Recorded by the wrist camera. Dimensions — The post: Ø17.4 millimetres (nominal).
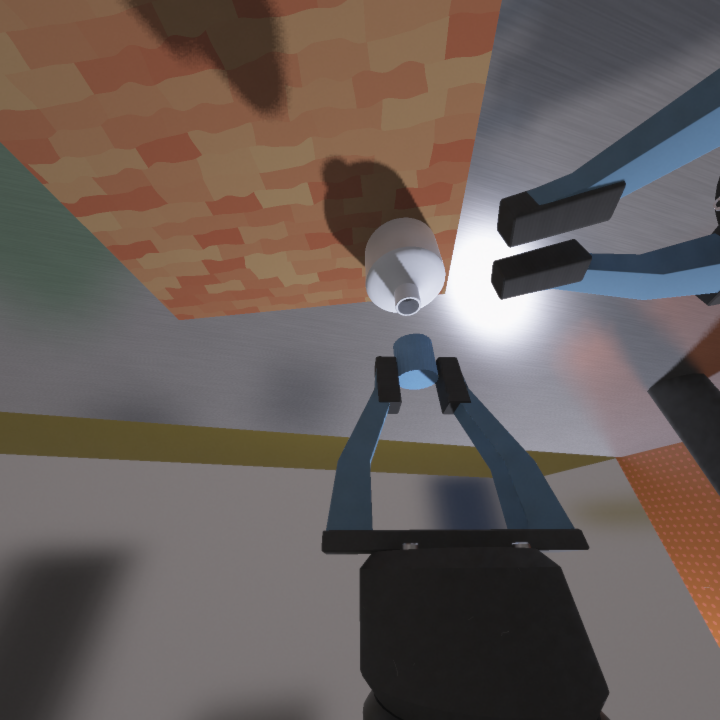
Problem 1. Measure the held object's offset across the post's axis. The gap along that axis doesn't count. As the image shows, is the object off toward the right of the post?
No
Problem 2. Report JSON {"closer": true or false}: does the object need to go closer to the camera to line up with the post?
{"closer": false}
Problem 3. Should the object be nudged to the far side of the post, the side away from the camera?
Yes
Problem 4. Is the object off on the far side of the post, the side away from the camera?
No
